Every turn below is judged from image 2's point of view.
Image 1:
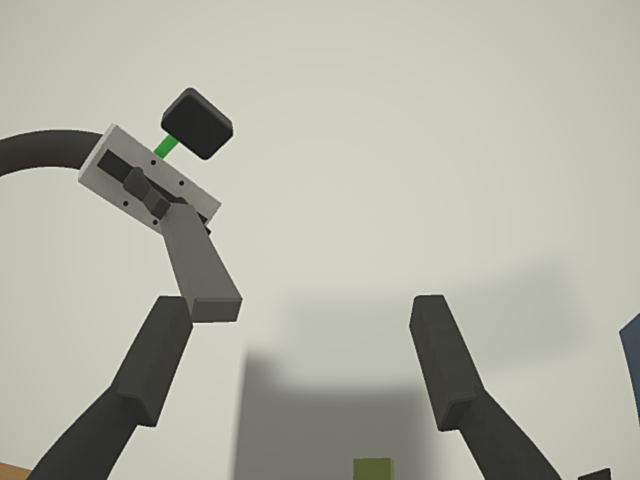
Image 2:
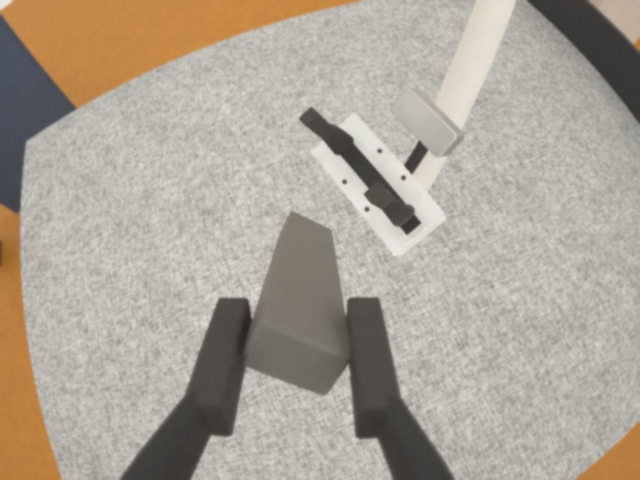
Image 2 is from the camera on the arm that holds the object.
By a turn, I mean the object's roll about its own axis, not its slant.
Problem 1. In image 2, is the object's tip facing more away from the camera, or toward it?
away

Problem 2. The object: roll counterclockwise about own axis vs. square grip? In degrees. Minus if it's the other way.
-27

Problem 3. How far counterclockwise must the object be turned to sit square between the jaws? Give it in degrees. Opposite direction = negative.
27
